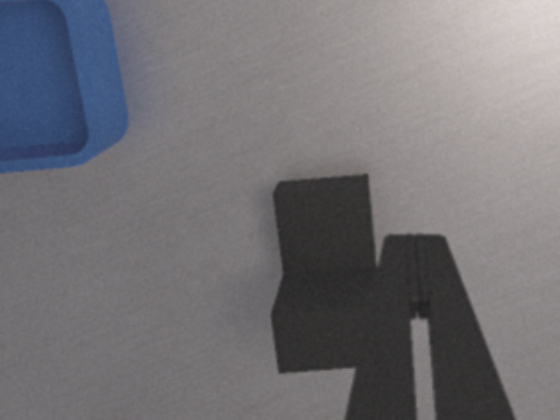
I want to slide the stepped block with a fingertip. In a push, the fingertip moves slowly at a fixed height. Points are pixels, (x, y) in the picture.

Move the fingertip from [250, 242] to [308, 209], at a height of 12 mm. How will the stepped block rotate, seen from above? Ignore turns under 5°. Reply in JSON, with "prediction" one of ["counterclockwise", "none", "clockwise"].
{"prediction": "clockwise"}

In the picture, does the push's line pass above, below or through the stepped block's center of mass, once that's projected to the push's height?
Above it
